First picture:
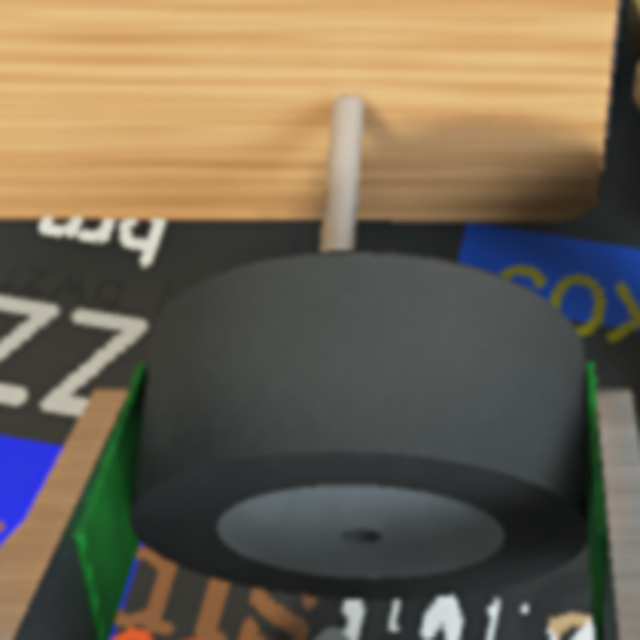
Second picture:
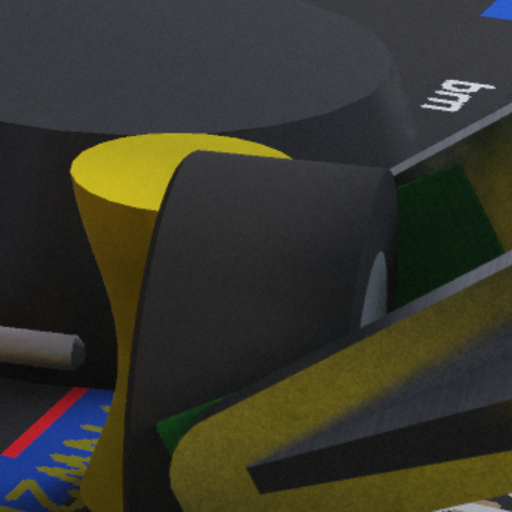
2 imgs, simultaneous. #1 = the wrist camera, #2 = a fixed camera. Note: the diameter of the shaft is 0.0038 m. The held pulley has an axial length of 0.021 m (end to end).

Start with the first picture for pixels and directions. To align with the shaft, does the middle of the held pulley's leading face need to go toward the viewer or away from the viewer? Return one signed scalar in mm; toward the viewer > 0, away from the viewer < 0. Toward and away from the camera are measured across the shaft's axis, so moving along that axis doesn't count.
1.6

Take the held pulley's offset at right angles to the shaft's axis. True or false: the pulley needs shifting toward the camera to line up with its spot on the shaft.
True

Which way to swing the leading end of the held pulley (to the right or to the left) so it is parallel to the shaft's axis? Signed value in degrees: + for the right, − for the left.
0

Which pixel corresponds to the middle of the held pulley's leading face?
(371, 351)

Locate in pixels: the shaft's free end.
(335, 274)

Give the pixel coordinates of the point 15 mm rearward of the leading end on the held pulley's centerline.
(364, 479)

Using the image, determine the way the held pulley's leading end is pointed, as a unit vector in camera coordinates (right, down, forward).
[0.00, -0.88, 0.48]

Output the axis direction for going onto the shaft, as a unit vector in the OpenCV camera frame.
[0.01, -0.88, 0.48]

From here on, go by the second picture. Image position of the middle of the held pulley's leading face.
(169, 366)

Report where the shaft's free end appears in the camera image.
(83, 354)

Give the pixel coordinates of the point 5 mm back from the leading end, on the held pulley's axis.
(215, 372)

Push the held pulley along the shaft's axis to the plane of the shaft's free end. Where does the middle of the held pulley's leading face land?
(92, 357)

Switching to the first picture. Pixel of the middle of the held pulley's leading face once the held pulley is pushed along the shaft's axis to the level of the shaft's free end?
(375, 284)
